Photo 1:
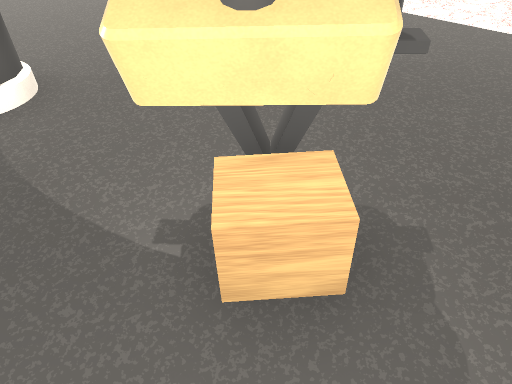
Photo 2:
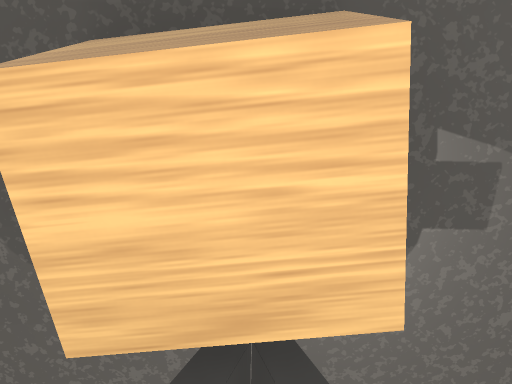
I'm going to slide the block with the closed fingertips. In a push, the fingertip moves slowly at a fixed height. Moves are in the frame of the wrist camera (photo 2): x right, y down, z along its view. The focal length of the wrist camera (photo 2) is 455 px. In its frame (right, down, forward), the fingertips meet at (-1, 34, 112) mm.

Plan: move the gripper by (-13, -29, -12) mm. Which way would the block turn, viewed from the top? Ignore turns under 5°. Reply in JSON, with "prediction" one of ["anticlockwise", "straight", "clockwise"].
{"prediction": "clockwise"}

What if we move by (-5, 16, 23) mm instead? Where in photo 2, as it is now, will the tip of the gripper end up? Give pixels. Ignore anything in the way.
(234, 360)
